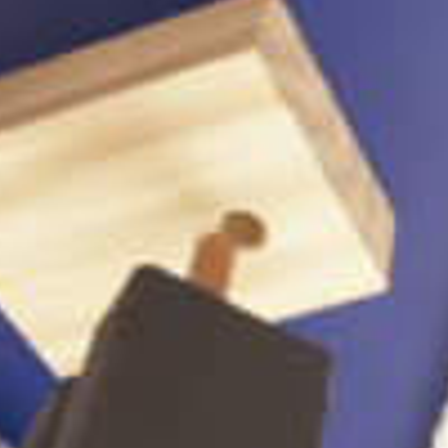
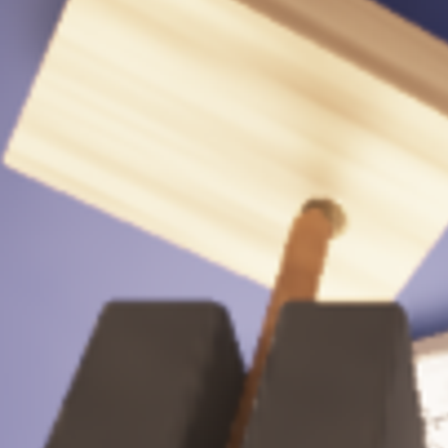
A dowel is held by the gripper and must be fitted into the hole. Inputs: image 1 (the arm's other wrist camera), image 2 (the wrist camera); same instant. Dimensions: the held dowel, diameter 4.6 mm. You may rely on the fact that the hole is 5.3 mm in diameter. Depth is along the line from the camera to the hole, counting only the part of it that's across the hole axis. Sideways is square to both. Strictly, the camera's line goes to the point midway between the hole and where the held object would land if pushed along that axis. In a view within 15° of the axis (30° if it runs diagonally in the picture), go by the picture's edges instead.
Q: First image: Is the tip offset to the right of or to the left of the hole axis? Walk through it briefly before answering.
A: Tip at [220, 233], hole at [241, 231]
Gap along the axis ≈ 2.0 mm
Pushed straight in, it lands at [223, 222]
Its miss has a component of 19.4 px left
Scale that way ≈ 9.33 px/mm
Offset = 19.4 / 9.33 = 2.1 mm
Final answer: left
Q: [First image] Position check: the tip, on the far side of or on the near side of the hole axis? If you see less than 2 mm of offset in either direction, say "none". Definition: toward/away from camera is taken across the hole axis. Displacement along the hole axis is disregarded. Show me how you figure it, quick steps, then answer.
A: The first image: tip at [220, 233], hole at [241, 231]
The second image: tip at [316, 213], hole at [322, 218]
Let g be the gap along the axis, d the offset away from the first image's camera, and s the offset to the right in the first image
s ≈ -2.1 mm
In the first image it looks 0.8 mm out along the axis: 0.63 g + 0.78 d + 0.01 s = 0.8
In the second image it looks -0.8 mm across the axis (right is positive): -0.8 d + 0.59 s = -0.8
Solving: g = 2.0 mm, d = -0.5 mm
Final answer: none
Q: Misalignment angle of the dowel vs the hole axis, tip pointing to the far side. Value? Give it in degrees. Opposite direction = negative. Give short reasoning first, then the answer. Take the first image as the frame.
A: If it were straight, the dowel would be seen about 39° from end-on
It's seen about 39° from end-on
Its rear end leans 39 - 39 = 0°
Final answer: 0
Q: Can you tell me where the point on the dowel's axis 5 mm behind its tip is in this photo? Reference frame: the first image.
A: [213, 262]
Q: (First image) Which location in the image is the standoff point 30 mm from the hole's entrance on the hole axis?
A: [193, 424]
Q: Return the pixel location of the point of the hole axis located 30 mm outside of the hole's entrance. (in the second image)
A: [272, 408]
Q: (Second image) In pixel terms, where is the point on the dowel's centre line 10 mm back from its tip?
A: [300, 272]
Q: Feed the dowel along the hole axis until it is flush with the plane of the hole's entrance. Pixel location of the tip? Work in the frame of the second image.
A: [319, 202]
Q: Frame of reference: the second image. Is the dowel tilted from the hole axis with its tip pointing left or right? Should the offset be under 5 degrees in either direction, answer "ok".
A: ok
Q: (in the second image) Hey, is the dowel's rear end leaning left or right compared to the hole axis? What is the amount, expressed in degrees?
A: 0 degrees
